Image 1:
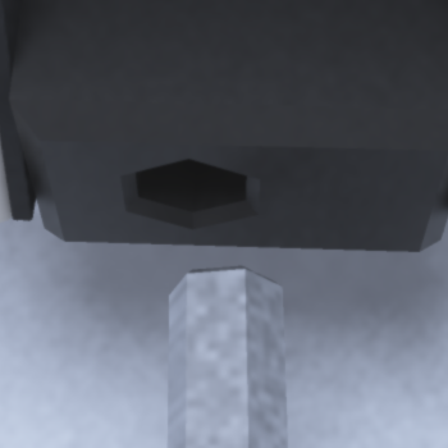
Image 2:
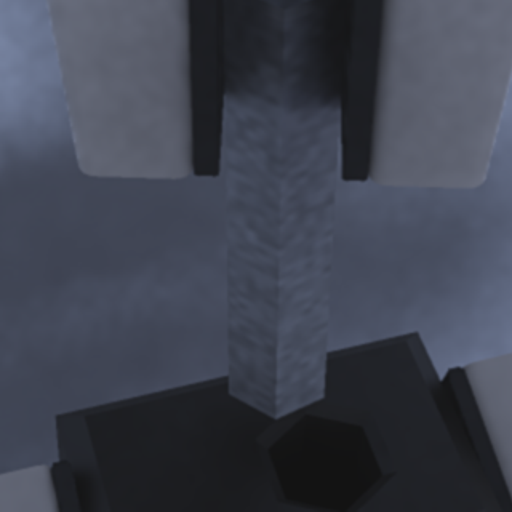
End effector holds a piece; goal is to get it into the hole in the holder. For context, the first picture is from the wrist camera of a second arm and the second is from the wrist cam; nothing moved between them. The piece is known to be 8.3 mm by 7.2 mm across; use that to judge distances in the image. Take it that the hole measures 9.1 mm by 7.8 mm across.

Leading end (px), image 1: x=225, y=284
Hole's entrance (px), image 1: x=190, y=195
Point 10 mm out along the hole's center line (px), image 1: x=185, y=330
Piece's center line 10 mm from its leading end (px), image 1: x=226, y=421
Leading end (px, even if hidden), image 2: x=276, y=376
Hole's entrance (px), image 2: x=325, y=455
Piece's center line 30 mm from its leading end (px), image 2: x=282, y=107
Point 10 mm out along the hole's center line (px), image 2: x=334, y=379
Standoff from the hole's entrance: 4.6 mm
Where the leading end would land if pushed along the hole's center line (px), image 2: x=274, y=410
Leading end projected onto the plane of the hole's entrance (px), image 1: x=226, y=226

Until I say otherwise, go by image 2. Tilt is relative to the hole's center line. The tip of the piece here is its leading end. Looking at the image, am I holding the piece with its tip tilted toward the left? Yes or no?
No

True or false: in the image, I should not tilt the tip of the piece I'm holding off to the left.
False

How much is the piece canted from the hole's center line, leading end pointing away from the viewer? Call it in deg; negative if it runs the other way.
1

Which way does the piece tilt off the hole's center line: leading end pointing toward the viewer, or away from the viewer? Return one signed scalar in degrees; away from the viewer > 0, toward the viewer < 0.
1

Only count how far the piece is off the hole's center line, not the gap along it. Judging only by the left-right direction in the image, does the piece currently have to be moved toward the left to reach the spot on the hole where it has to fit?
No

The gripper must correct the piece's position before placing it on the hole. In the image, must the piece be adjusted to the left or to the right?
To the right

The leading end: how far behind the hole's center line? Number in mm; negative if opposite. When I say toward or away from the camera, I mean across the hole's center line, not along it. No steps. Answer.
3.5

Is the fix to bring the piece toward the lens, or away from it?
Toward the lens, 3.5 mm.

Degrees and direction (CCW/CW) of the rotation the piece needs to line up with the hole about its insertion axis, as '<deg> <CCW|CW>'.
19 CCW

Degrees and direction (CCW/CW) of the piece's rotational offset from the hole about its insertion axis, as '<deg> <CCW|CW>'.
19 CW
